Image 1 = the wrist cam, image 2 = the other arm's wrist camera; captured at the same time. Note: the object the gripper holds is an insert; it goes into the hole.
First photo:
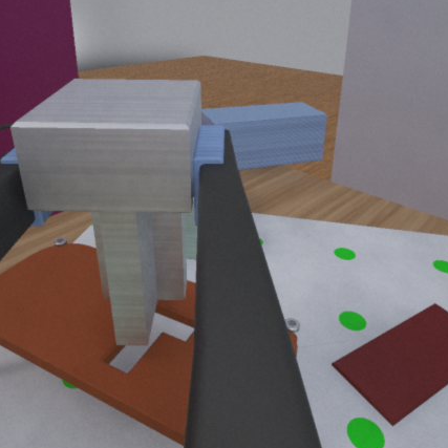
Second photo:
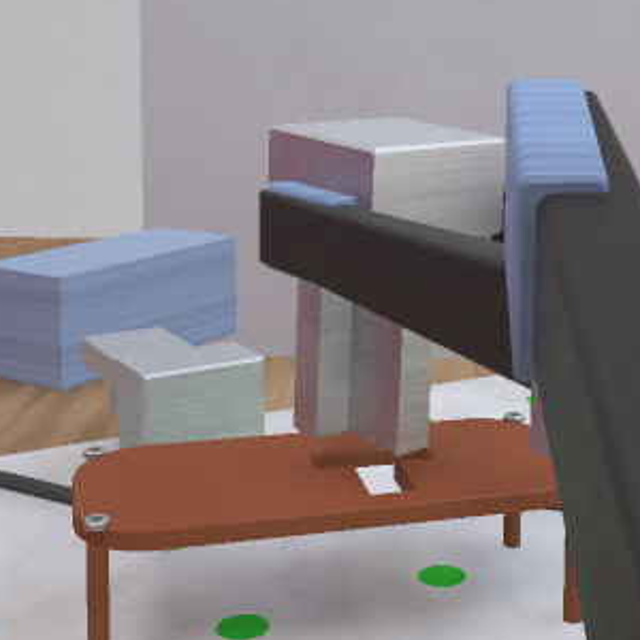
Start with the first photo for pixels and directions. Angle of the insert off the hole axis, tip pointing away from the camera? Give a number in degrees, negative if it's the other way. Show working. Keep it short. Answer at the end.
If it were straight, the insert would be seen about 48° from end-on
It's seen about 45° from end-on
Its back end leans 48 - 45 = 3° towards the camera, so its tip points away from the camera
So: 3
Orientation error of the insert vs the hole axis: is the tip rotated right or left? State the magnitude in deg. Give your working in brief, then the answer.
Tip at (141, 311)
50 mm back along its center line: (129, 190)
If it were straight, that would be at (132, 185)
The difference has a component of 3.1 px left
At about 3.29 px/mm, that's 3.1 / 3.29 = 0.9 mm
Its back end leans asin(0.9 / 50) = 1° that way, so its tip points right
So: right, 1°
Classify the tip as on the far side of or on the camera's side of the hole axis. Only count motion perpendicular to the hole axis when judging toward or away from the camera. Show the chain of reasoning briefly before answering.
The first photo: tip at (141, 311), hole at (142, 333)
The second photo: tip at (374, 435), hole at (378, 469)
Let g be the gap along the axis, d the offset away from the first photo's camera, and s the offset to the right in the first photo
s ≈ 0.1 mm
In the first photo it looks 7.1 mm out along the axis: 0.72 g + 0.7 d = 7.1
In the second photo it looks -1.1 mm across the axis (right is positive): -0.8 d + 0.6 s = -1.1
Solving: g = 8.5 mm, d = 1.5 mm
So: far side
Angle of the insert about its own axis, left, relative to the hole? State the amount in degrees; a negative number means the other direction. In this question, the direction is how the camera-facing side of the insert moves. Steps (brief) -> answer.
Across its tip, its midline runs from (102, 311) to (180, 312)
Matched to the hole, that would run from (110, 298) to (174, 326)
So it's rolled about 26° right
So: -26
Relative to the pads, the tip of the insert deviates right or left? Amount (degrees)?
left, 1°
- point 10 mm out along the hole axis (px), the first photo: (141, 311)
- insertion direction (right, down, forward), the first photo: [-0.01, 0.94, 0.35]
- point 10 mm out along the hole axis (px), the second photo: (378, 431)
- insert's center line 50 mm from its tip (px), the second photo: (382, 247)
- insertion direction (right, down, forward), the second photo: [-0.01, 0.99, 0.10]
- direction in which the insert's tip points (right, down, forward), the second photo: [-0.05, 0.99, 0.15]
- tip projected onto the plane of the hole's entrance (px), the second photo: (374, 467)
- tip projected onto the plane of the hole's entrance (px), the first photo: (142, 330)
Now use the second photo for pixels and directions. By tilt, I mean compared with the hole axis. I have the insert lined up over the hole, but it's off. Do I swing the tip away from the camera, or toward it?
Toward the camera.
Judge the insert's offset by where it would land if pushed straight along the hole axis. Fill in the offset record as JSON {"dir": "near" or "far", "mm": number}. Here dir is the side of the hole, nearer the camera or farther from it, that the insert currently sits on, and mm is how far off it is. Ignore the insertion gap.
{"dir": "far", "mm": 0.9}
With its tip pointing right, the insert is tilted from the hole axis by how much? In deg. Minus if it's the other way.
-2
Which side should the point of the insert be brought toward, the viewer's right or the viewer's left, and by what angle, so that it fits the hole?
The viewer's right, 2°
